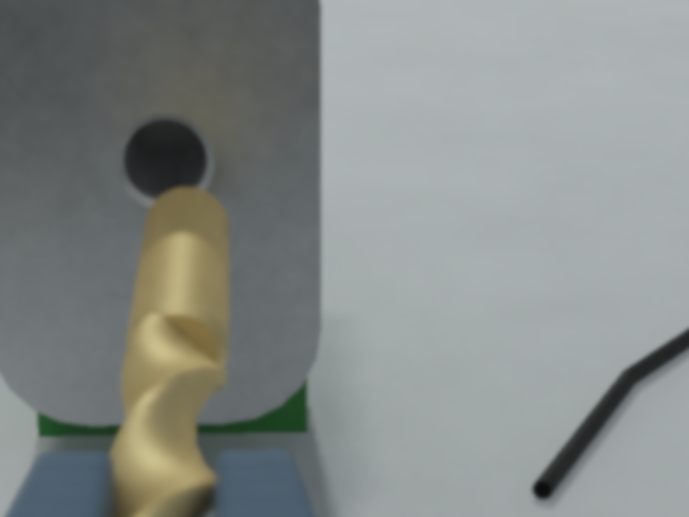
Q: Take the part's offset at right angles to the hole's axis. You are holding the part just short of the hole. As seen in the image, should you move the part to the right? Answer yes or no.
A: No
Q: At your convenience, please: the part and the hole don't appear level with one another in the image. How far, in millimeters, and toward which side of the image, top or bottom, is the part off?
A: Toward the bottom, 3.6 mm
